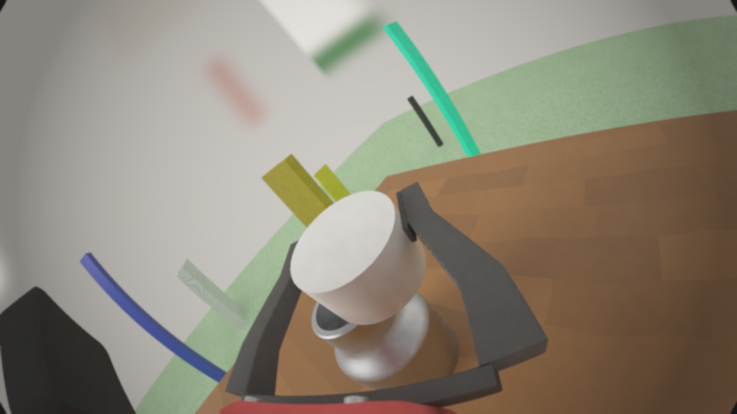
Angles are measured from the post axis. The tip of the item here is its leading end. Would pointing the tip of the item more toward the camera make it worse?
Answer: No
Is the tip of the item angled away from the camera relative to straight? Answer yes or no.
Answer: yes
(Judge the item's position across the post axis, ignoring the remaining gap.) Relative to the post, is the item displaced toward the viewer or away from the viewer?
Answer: Toward the viewer
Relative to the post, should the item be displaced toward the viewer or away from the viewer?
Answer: Away from the viewer
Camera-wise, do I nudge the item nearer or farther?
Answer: farther
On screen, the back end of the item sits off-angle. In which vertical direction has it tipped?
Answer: Down
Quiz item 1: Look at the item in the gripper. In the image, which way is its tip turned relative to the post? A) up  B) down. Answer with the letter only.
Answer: A
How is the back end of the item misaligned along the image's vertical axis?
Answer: Tilted down
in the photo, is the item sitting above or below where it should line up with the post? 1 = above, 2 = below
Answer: 1
